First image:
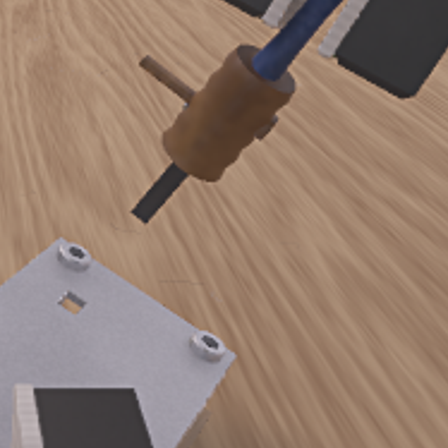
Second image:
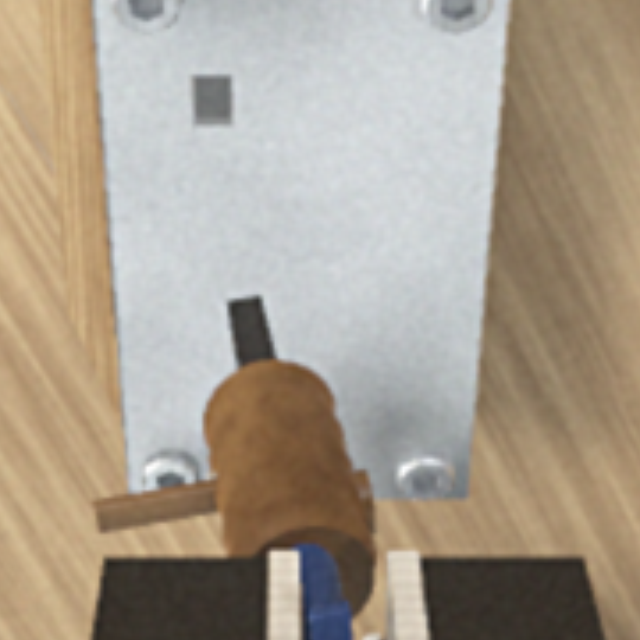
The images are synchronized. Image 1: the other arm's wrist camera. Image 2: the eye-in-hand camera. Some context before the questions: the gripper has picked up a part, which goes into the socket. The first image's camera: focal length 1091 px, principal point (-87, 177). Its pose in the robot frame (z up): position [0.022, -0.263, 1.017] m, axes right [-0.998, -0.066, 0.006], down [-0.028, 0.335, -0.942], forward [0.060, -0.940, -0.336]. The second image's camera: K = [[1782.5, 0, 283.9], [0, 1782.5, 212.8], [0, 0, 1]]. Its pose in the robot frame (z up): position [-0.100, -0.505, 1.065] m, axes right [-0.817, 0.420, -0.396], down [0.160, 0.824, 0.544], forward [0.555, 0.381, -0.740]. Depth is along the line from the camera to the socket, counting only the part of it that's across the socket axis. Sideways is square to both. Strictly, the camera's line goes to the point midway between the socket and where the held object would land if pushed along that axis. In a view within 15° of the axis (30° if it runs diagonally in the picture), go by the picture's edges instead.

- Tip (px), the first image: (142, 212)
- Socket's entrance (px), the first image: (72, 302)
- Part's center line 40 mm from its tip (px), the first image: (299, 29)
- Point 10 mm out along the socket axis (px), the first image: (95, 261)
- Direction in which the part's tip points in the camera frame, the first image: [-0.47, 0.70, 0.55]
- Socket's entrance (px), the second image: (212, 102)
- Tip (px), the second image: (246, 319)
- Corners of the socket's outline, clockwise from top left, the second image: (193, 77), (230, 77), (231, 127), (195, 127)
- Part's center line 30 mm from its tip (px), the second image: (302, 561)
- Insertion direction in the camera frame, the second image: [0.00, -0.59, 0.81]
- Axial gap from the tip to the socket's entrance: 27 mm
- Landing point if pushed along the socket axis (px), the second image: (250, 155)
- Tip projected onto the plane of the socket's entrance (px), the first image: (75, 327)

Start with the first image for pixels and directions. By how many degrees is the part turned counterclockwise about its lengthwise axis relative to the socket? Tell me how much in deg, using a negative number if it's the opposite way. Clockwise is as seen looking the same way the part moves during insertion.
5

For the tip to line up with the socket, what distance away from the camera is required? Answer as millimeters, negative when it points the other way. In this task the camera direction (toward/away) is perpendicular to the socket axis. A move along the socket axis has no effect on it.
7

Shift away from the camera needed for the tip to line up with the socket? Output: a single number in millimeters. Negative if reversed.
7

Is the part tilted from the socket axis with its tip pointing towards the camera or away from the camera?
Away

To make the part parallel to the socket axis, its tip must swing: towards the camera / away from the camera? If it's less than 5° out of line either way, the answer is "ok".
ok

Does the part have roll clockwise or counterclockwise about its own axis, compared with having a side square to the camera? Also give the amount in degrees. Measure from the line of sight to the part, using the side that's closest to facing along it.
Can't tell exactly from this view: probably between 21° clockwise and 13° counterclockwise. A closer look or another angle would help.
